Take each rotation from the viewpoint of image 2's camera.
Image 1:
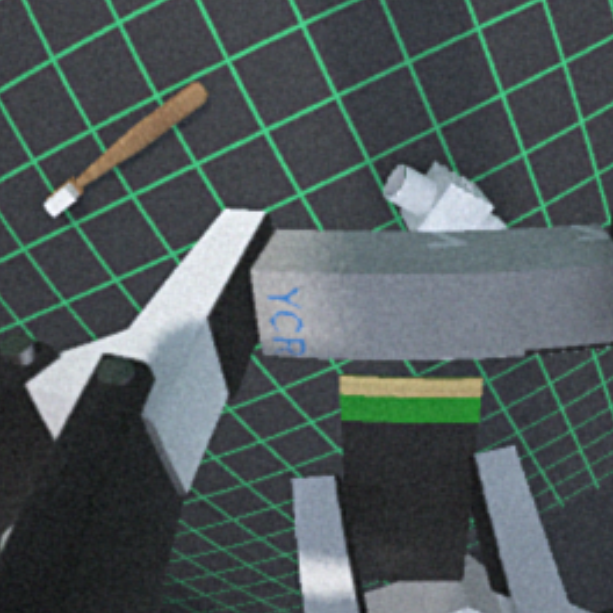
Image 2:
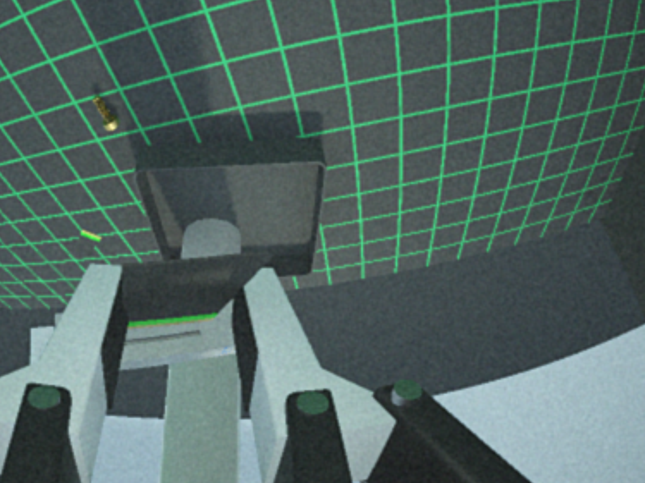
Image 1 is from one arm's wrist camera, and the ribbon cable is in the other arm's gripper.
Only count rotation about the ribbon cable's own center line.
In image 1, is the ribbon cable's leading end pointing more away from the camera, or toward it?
Toward
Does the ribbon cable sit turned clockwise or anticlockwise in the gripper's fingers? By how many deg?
9° anticlockwise
